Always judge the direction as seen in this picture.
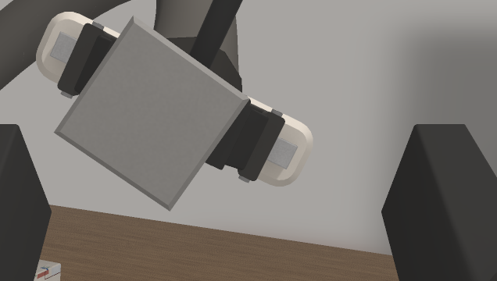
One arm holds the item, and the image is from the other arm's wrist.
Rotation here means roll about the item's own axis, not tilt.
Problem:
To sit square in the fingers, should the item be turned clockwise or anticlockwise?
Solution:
anticlockwise
